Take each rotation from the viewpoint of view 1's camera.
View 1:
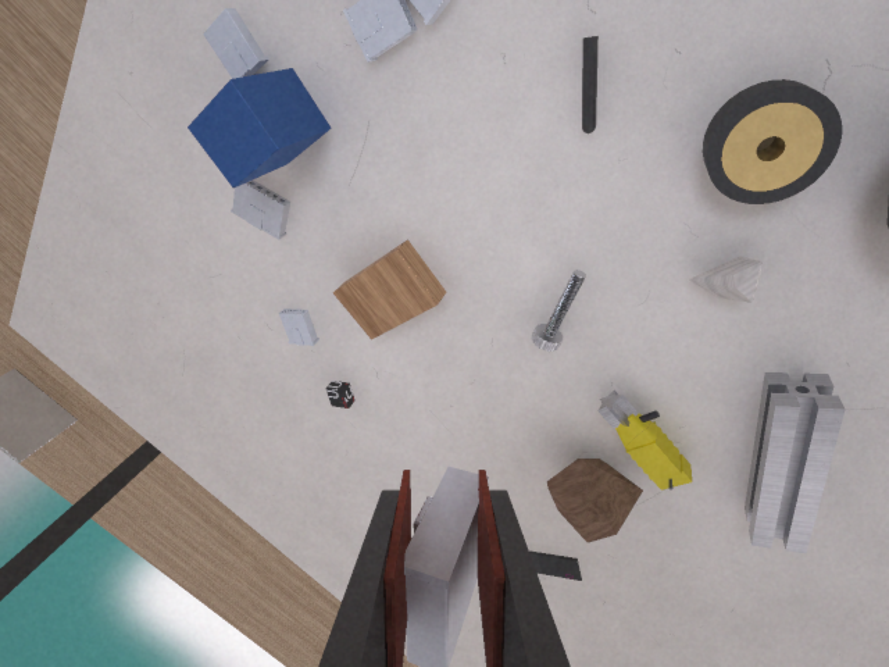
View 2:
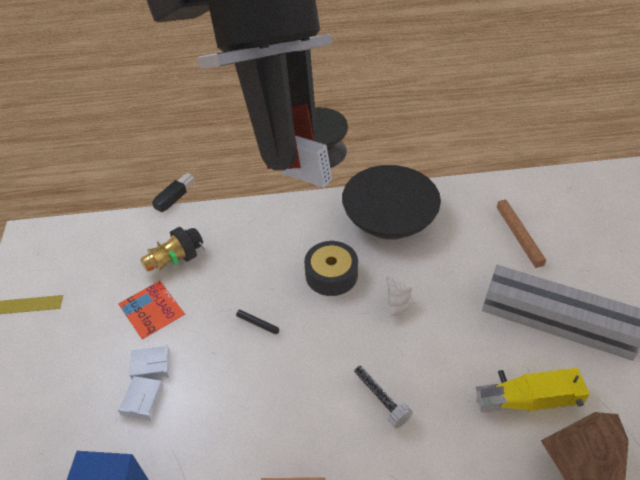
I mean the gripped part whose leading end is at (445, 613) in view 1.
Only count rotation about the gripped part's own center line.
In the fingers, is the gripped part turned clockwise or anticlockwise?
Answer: Clockwise
